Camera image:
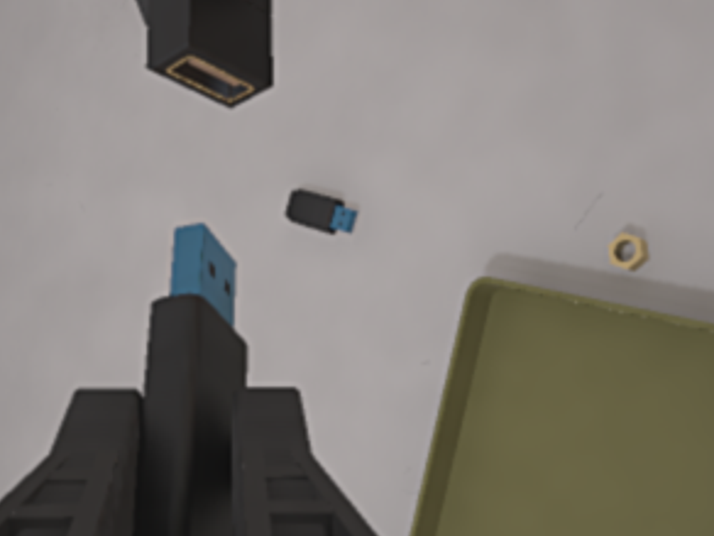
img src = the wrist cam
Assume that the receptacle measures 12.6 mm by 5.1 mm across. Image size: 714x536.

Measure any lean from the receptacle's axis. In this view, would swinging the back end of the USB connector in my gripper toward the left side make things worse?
Yes
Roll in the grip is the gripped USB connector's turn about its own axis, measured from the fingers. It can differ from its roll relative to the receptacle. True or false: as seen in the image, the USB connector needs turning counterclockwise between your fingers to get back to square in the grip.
False
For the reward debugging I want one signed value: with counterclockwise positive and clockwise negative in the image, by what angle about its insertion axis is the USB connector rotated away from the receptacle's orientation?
-25°
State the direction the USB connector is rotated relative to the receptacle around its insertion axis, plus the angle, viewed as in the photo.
clockwise, 25°
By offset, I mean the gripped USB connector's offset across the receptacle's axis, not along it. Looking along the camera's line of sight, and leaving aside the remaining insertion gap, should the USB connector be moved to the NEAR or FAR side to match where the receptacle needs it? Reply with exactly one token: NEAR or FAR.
FAR
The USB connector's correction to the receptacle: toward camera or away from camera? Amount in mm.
Away from camera, 3 mm.
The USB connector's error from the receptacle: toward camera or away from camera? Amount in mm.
Toward camera, 3 mm.
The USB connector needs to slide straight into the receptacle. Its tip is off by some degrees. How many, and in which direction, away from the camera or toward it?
8 degrees, away from the camera.
